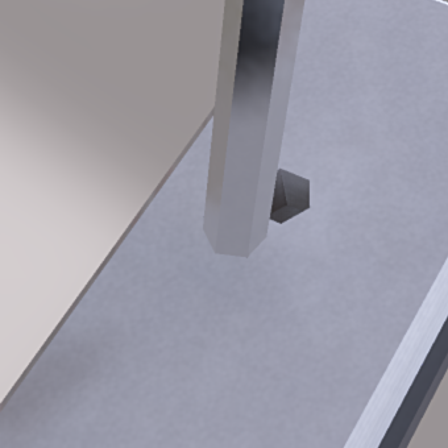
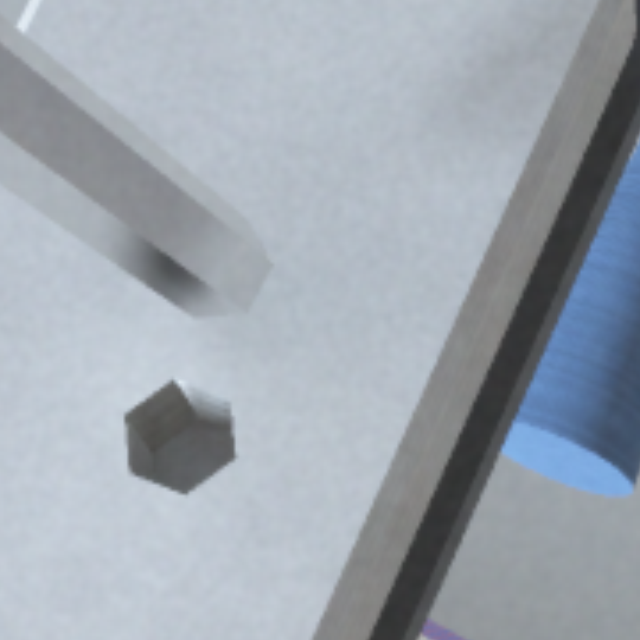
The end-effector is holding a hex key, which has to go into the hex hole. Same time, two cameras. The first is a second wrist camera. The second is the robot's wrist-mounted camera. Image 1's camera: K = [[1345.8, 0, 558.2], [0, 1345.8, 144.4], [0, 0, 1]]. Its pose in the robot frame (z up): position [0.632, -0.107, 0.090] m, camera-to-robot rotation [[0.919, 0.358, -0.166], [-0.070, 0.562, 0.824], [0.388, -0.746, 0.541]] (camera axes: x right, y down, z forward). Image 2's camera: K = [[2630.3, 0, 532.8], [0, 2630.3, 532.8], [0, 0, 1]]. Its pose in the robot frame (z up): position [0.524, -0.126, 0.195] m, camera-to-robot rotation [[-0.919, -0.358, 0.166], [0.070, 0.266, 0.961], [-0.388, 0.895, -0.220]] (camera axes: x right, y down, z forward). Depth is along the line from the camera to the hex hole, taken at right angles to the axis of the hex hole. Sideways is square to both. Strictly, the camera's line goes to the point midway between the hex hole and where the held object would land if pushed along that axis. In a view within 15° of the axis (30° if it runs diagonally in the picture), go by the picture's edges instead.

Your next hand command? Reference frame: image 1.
Tilt the hex key's back end 12° to the left, pivoting on its tip. Twist it 23° clockwise, as seen from its back end. Move the hex key 6.1 mm to the right and 7.6 mm away from the viewer. Then slide it straight in.
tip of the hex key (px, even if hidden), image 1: (234, 234)
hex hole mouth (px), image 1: (280, 195)
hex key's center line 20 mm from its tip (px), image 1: (248, 126)
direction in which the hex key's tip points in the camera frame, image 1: [-0.25, 0.61, 0.75]
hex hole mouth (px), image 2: (180, 436)
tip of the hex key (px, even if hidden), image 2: (223, 270)
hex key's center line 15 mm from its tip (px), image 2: (128, 198)
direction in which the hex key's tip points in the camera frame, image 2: [0.25, 0.18, 0.95]
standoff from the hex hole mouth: 5.8 mm
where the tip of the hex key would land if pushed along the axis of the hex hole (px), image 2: (239, 302)
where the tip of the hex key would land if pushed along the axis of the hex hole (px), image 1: (240, 259)

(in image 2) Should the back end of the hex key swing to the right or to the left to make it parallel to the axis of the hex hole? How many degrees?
12° right

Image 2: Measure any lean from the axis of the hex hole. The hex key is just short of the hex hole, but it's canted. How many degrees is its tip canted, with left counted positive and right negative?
-12°
